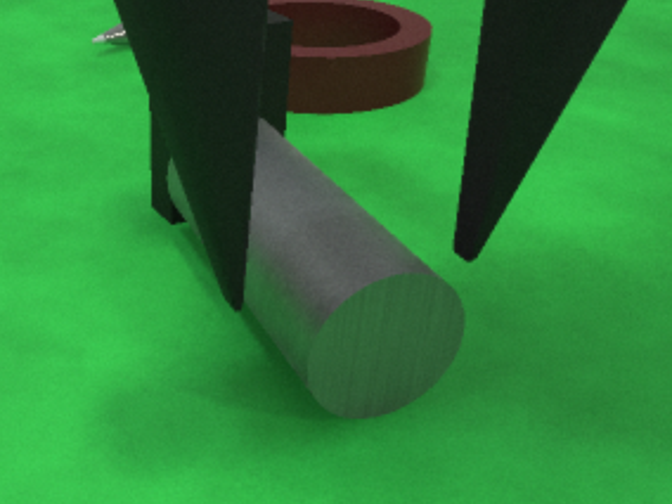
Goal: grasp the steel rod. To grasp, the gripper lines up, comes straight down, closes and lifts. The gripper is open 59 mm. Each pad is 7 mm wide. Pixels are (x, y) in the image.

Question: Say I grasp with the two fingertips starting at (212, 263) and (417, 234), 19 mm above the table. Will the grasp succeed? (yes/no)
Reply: yes
